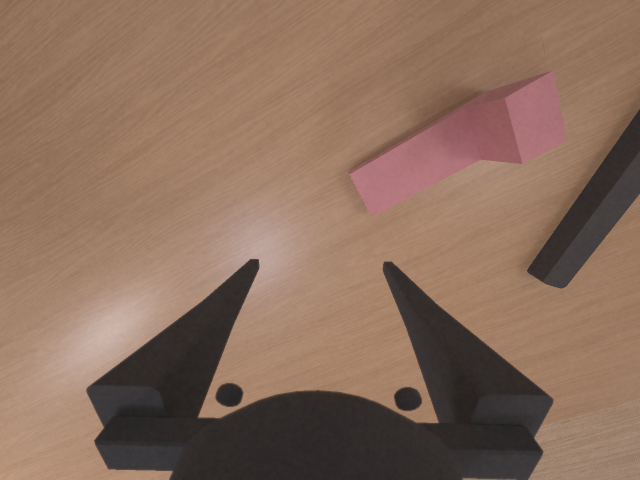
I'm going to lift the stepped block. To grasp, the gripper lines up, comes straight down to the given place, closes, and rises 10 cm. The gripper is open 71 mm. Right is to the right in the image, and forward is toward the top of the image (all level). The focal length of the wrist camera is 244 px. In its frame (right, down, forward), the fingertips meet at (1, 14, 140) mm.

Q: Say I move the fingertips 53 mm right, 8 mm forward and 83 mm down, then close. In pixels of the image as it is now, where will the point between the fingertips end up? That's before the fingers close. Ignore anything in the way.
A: (382, 212)

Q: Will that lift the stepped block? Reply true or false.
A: false

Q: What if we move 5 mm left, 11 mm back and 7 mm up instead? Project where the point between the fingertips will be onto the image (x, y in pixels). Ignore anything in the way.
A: (311, 287)

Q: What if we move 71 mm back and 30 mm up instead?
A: (320, 400)

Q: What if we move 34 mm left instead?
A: (261, 264)

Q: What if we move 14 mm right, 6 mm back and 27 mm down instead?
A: (341, 254)
